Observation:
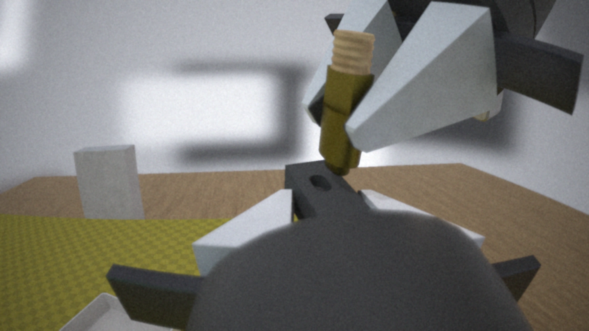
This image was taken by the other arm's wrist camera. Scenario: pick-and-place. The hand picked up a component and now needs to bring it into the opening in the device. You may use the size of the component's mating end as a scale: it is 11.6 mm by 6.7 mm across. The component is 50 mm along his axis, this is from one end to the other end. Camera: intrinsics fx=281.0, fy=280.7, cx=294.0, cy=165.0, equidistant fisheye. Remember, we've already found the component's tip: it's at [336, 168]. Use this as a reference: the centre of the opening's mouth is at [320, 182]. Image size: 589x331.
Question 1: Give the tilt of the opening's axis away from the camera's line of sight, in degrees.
57.1 deg

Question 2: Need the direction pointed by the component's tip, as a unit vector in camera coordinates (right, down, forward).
[-0.05, 0.85, 0.53]

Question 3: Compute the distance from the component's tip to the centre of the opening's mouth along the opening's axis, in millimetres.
6.8 mm

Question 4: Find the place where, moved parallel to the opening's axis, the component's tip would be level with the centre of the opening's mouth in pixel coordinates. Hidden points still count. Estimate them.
[334, 183]

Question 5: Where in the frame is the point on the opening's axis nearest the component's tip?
[321, 167]

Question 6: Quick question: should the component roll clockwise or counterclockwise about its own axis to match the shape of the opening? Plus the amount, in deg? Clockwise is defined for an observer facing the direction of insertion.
clockwise, 7.9 deg

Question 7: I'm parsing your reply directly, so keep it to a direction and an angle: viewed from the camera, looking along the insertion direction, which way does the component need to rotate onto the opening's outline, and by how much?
clockwise 7.9°

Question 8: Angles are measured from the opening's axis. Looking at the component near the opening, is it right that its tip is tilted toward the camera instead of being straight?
No

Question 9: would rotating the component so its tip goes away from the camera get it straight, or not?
no

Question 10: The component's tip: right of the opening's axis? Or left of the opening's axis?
right

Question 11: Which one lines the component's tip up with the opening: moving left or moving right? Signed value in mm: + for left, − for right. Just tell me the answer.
5.6

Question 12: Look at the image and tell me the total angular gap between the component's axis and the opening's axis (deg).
2.2 deg
